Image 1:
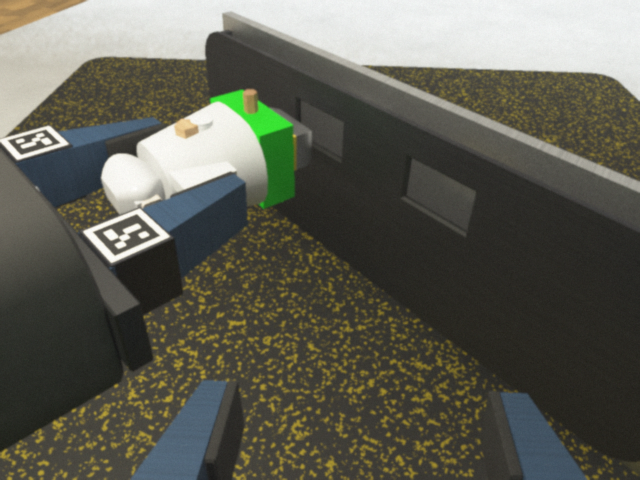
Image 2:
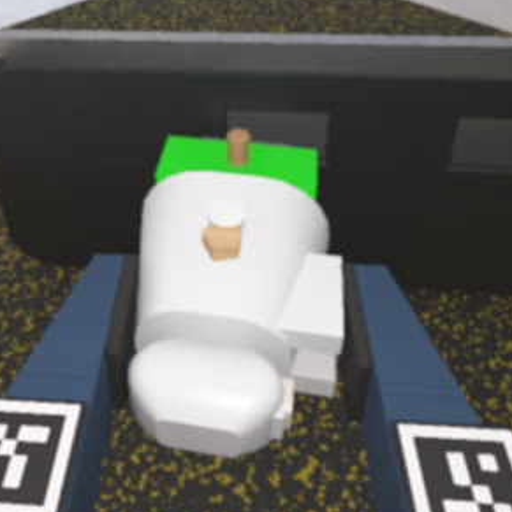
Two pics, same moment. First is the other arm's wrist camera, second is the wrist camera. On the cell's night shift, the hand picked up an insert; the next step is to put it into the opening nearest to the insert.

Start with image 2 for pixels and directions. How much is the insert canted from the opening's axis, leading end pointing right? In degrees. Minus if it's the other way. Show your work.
Leading end at [245, 158]
50 mm back along its center line: [215, 333]
If it were straight, that would be at [234, 331]
The difference has a component of 18.8 px left
At about 5.57 px/mm, that's 18.8 / 5.57 = 3.4 mm
Its tail end leans asin(3.4 / 50) = 4° that way, so its leading end points right
=> 4
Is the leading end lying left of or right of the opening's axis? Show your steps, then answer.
Leading end at [245, 158], opening at [276, 138]
Gap along the axis ≈ 4.5 mm
Pushed straight in, it lands at [246, 147]
Its miss has a component of 29.8 px left
Scale that way ≈ 4.02 px/mm
Offset = 29.8 / 4.02 = 7.4 mm
=> left
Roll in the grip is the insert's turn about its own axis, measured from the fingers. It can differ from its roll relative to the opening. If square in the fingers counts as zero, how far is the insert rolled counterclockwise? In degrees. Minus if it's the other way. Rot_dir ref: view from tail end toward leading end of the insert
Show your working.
Across its leading end, its midline runs from [205, 154] to [287, 162]
Square in the fingers, that would run from [205, 154] to [287, 162]
So it's rolled about 0°
=> 0
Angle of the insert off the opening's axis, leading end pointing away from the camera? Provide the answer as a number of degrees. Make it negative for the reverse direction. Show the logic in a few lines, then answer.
Leading end at [245, 158]
50 mm back along its center line: [215, 333]
If it were straight, that would be at [234, 331]
The difference has a component of 3.6 px away from the camera
At about 3.58 px/mm, that's 3.6 / 3.58 = 1.0 mm
Its tail end leans asin(1.0 / 50) = 1° that way, so its leading end points towards the camera
=> -1
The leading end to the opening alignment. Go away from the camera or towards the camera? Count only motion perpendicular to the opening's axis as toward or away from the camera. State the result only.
towards
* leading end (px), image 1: [295, 133]
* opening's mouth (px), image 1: [318, 129]
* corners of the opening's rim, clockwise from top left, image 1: [296, 99], [341, 122], [340, 160], [296, 135]
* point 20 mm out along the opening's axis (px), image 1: [273, 145]
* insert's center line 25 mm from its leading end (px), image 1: [236, 153]
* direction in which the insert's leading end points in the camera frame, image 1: [0.80, -0.37, 0.47]
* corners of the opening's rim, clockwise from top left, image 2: [226, 112], [329, 115], [325, 163], [227, 159]
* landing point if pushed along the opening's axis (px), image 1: [305, 130]
